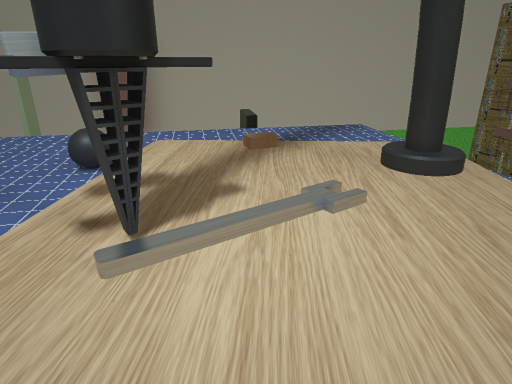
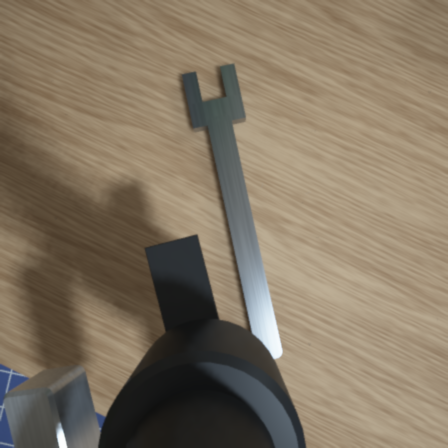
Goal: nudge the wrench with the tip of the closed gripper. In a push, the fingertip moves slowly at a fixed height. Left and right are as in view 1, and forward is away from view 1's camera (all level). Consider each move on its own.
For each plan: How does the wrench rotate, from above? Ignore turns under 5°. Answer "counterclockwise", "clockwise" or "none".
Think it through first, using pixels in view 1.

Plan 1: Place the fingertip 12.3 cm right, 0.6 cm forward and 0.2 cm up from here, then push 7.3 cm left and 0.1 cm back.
Center of mass: [262, 216]
Path: [304, 224] to [202, 225]
Looking along the push, its line passes 1.6 cm left of the center of mass.
Pushing on the left turns it clockwise.
Answer: clockwise

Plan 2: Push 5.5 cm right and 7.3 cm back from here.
Center of mass: [262, 216]
Path: [130, 231] to [188, 297]
Looking along the push, its line passes 8.7 cm right of the center of mass.
Pushing on the right turns it counterclockwise.
Answer: counterclockwise

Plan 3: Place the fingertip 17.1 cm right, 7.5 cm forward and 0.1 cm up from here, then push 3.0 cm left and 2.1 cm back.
Center of mass: [262, 216]
Path: [346, 191] to [317, 200]
The line of the push goes through the center of mass.
That leaves almost no lever to turn it.
Answer: none

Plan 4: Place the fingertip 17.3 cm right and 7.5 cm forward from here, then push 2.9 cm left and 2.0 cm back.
Center of mass: [262, 216]
Path: [349, 192] to [321, 200]
Looking along the push, its line passes 0.1 cm left of the center of mass.
That leaves almost no lever to turn it.
Answer: none

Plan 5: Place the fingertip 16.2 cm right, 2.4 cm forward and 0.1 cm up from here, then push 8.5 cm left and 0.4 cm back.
Center of mass: [262, 216]
Path: [351, 215] to [240, 218]
Looking along the push, its line passes 0.1 cm left of the center of mass.
That leaves almost no lever to turn it.
Answer: none
